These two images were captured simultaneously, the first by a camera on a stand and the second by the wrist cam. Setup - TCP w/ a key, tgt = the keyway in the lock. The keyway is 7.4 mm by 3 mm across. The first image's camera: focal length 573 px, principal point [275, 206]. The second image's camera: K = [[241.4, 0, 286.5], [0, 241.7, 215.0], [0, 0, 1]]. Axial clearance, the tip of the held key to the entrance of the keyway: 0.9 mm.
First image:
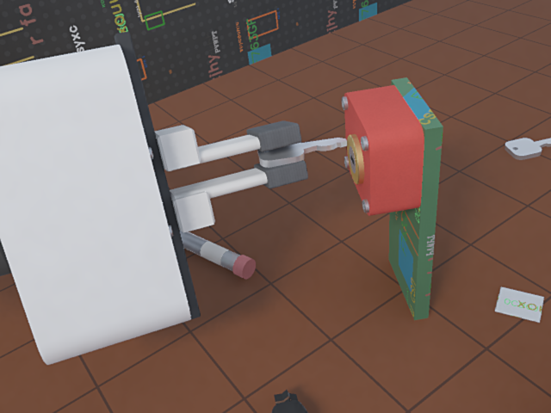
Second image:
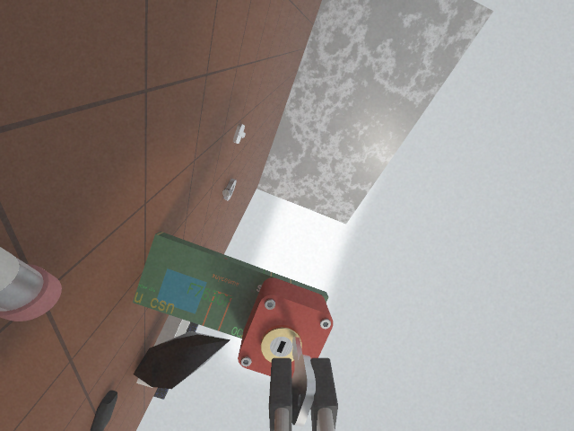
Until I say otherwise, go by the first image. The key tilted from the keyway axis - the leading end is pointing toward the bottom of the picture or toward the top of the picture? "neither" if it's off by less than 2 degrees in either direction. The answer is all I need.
neither

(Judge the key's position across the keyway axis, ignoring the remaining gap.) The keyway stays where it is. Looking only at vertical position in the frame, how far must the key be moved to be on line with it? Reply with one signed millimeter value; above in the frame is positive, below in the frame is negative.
-8.7 mm

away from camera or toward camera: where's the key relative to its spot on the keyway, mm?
away from camera, 3.7 mm

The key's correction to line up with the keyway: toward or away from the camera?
Toward

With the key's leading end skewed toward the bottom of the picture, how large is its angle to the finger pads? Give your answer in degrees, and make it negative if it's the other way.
3

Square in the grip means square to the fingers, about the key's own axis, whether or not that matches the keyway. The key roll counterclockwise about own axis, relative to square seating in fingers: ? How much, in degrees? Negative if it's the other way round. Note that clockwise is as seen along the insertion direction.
-17
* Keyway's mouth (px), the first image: [352, 159]
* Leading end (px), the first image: [346, 142]
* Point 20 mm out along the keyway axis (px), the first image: [311, 166]
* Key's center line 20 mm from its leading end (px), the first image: [305, 148]
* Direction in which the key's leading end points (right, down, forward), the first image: [0.99, -0.15, 0.04]
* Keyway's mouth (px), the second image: [281, 346]
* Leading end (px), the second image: [295, 339]
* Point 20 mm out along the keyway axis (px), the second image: [282, 374]
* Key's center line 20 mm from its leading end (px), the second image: [298, 366]
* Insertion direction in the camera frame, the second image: [-0.04, -0.16, 0.99]
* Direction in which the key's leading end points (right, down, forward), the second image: [-0.06, -0.17, 0.98]
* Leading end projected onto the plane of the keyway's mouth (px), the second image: [294, 338]
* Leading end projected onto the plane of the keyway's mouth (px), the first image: [348, 142]

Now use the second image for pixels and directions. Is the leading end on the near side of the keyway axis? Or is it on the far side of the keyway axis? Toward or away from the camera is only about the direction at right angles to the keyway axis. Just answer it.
Near side

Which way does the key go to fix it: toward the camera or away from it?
Away from the camera, 4.9 mm.
